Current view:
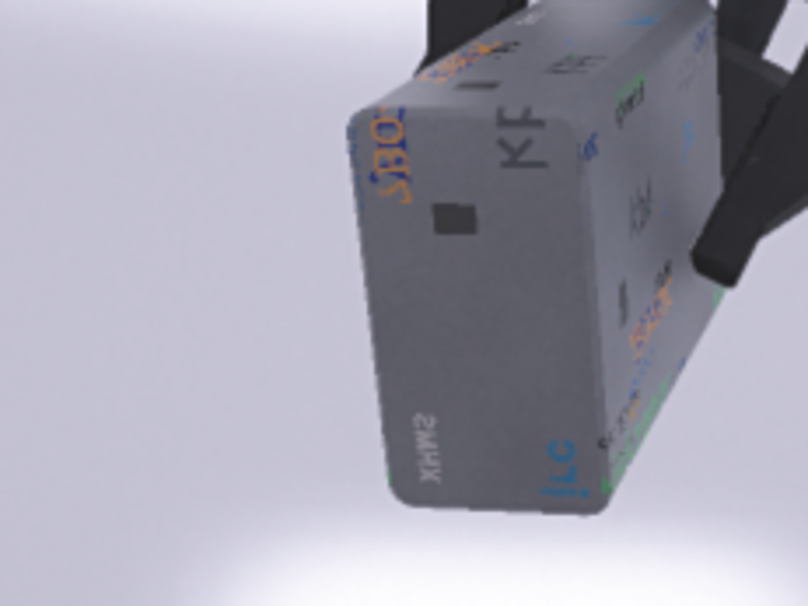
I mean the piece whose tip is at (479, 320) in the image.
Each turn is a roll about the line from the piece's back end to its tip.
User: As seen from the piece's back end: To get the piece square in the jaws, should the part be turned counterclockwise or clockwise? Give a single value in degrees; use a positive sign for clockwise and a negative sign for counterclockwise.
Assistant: -27
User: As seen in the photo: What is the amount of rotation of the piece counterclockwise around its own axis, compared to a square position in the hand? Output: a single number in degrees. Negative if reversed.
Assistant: +27
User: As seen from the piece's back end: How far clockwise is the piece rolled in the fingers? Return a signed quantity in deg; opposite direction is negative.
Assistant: +27
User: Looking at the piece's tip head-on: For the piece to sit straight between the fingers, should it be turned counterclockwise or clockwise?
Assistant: Clockwise
